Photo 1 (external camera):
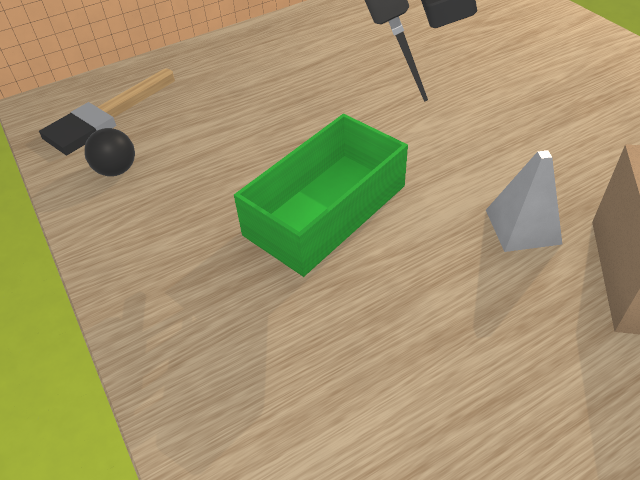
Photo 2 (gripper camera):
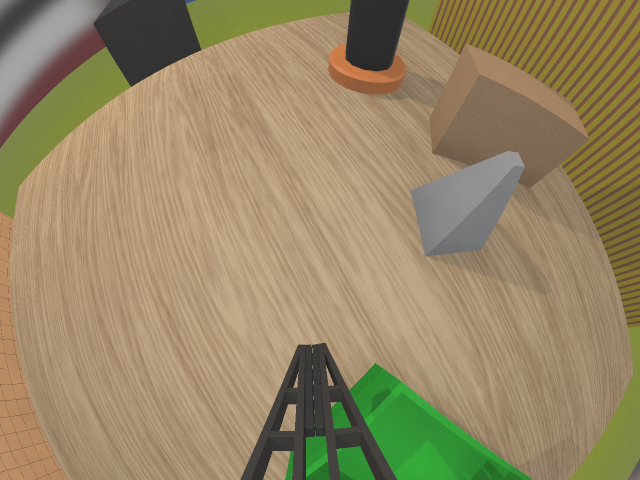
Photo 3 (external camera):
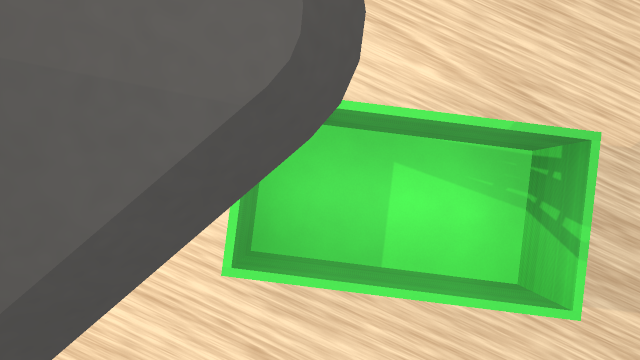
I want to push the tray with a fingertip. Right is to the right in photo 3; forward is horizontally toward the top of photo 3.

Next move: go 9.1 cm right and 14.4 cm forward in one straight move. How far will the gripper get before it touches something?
All the way
